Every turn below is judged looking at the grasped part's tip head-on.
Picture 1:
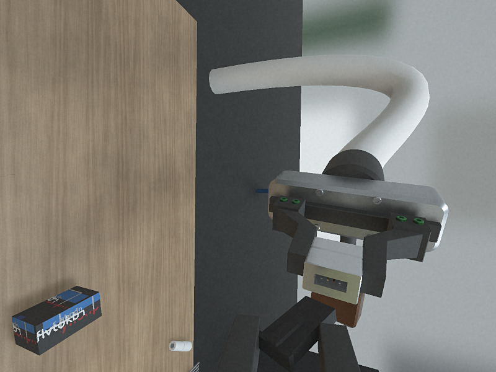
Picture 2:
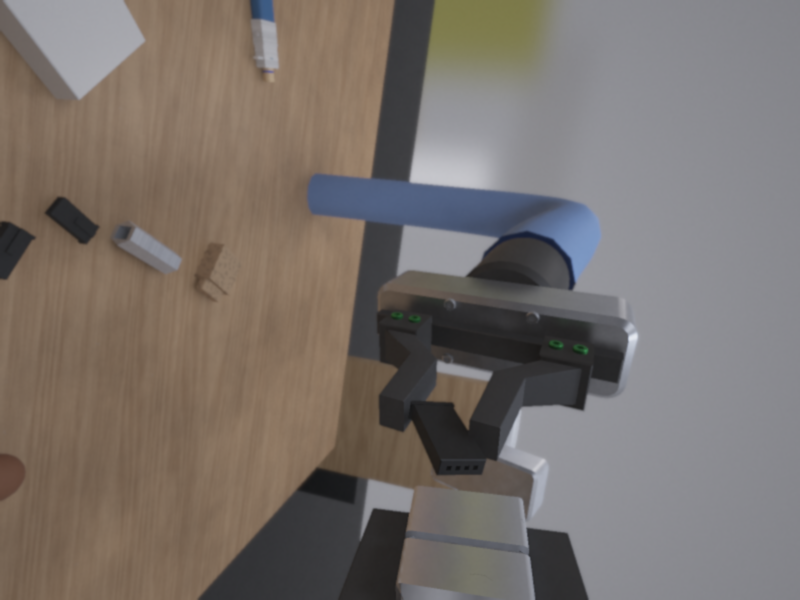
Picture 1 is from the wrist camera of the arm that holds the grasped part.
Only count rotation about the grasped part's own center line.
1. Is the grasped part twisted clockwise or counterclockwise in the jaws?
clockwise
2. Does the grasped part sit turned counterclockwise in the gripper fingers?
no
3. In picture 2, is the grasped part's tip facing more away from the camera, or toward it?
toward
